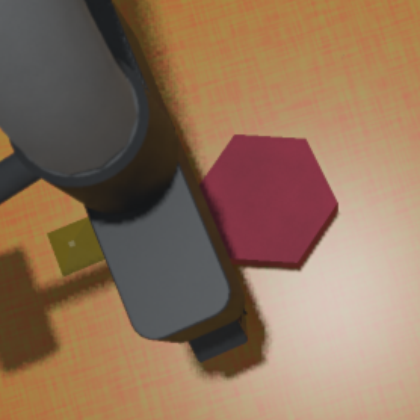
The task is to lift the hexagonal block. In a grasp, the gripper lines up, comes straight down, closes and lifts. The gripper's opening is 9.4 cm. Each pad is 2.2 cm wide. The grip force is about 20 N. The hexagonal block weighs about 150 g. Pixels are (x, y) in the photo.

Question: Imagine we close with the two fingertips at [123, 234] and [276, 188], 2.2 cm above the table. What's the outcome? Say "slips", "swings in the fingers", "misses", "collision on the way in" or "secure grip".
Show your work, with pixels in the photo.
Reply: Way in: a finger hits the hexagonal block at [280, 201].
Answer: collision on the way in
